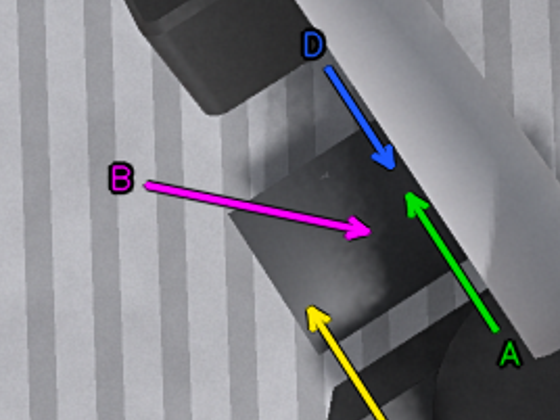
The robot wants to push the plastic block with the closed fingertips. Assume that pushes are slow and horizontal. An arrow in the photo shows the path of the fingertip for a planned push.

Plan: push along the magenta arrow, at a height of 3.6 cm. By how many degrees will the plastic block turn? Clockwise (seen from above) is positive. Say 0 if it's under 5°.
-15
